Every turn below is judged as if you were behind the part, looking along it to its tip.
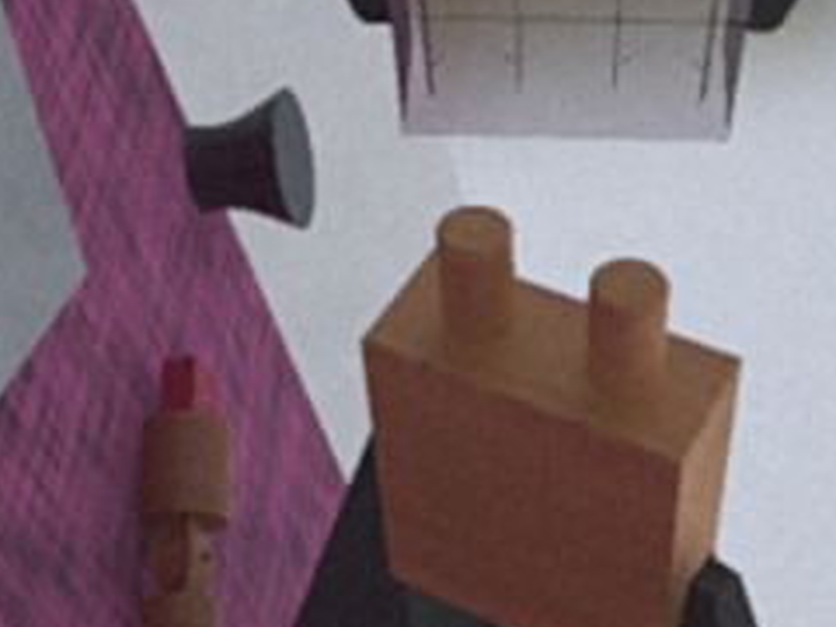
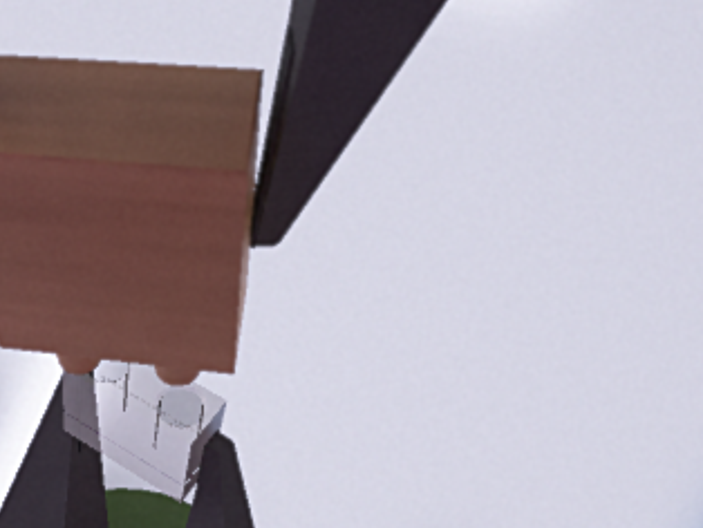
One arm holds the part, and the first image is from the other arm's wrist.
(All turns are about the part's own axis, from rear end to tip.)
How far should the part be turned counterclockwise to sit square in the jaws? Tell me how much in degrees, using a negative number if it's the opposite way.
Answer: 9.1
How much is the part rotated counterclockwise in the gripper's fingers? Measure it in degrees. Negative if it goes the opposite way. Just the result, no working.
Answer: -9.1
